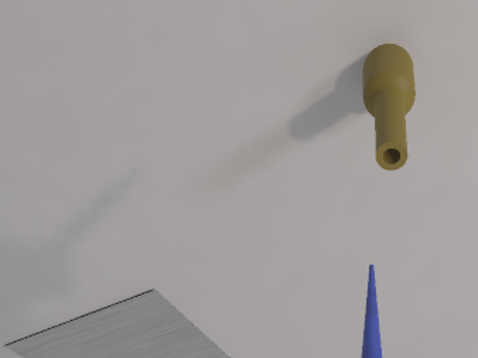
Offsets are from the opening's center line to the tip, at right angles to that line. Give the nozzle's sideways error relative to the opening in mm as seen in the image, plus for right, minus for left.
-7.3 mm

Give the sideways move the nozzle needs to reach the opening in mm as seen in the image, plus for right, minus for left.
+7.3 mm

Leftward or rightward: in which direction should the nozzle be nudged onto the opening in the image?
Rightward

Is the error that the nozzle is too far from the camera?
No

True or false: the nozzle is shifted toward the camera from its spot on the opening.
True

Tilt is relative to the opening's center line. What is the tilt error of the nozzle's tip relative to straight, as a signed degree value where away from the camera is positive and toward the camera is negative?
-10°

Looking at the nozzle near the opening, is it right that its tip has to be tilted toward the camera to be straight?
No

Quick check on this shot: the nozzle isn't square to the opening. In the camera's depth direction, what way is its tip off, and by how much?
Toward the camera, 10°
